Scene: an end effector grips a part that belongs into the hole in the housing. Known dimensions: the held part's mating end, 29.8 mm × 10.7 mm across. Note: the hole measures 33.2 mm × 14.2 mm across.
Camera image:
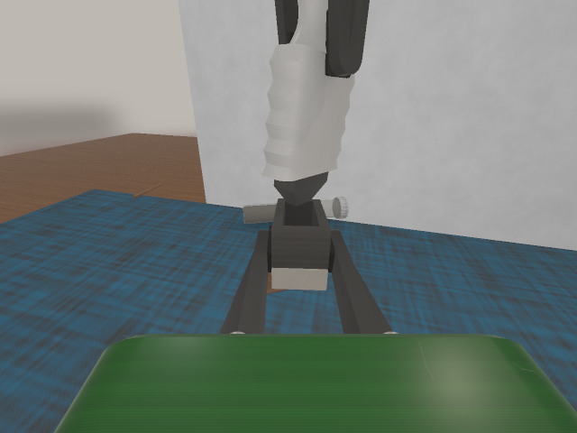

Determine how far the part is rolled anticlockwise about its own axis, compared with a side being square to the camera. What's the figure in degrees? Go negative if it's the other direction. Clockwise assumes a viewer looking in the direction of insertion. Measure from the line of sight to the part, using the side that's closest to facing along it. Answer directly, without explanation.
-30
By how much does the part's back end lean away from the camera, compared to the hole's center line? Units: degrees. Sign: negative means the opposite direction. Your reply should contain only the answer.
-3
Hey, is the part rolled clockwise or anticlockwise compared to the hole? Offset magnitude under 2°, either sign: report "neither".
Clockwise
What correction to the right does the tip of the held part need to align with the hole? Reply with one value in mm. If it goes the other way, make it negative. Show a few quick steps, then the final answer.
Tip at (299, 201), hole at (299, 211)
Gap along the axis ≈ 1.7 mm
Pushed straight in, it lands at (299, 205)
Its miss has a component of 0.6 px to the left
Scale that way ≈ 2.14 px/mm
Offset = 0.6 / 2.14 = 0.3 mm
So: 0.3
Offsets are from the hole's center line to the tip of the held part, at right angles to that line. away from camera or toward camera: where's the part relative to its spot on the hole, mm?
away from camera, 9.7 mm
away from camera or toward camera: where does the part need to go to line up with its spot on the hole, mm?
toward camera, 9.7 mm
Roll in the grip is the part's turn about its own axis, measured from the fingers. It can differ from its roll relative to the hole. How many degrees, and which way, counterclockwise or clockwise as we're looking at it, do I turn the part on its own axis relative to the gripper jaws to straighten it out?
20 degrees clockwise
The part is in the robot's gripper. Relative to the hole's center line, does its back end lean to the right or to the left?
Right
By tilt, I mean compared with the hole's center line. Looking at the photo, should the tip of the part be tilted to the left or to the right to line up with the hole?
To the right.
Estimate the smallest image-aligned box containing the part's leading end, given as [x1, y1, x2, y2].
[287, 197, 310, 206]
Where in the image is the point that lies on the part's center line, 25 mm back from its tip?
(307, 148)
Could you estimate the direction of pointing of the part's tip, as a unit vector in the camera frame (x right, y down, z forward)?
[-0.11, 0.91, 0.40]
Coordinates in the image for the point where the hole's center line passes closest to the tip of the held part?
(300, 208)
